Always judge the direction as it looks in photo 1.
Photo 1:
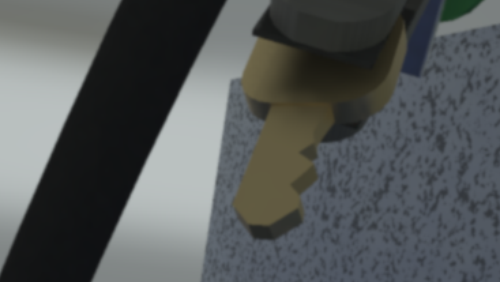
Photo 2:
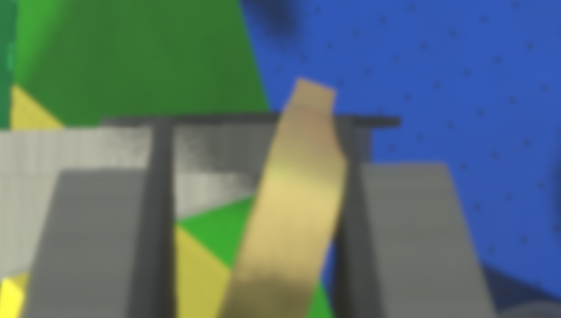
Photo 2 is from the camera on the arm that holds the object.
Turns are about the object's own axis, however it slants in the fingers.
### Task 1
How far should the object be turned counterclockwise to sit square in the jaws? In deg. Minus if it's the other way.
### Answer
-18.3
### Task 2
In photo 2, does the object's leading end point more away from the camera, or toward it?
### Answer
Away
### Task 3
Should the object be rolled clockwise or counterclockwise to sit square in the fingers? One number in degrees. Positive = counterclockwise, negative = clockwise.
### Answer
-18.3
